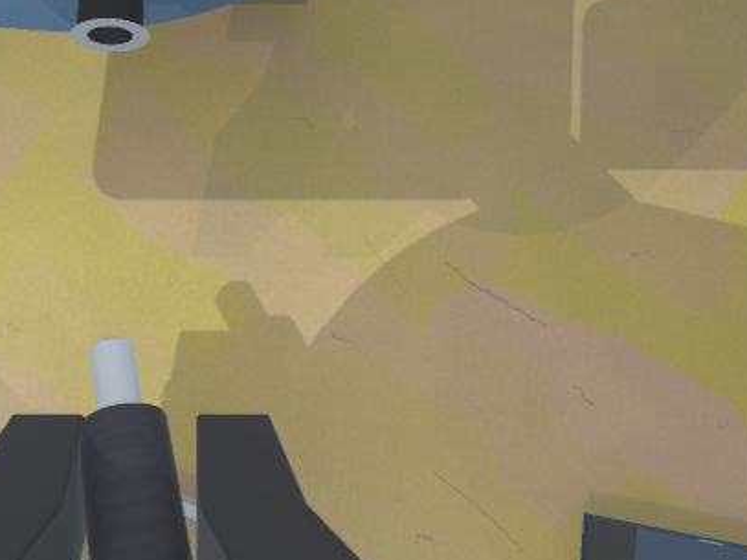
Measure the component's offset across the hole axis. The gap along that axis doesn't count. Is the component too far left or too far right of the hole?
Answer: right
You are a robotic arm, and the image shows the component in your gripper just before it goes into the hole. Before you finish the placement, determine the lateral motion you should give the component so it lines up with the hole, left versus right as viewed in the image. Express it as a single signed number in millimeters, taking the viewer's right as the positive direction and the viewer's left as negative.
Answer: -1.0 mm
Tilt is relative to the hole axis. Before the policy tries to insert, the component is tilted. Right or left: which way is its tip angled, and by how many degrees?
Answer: Left, 8 degrees
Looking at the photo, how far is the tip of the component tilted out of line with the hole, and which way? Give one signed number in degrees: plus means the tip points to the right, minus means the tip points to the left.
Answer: -8°
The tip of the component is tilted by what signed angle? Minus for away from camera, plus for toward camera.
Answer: -28°
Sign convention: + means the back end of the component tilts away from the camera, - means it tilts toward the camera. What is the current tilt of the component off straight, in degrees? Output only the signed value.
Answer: -28
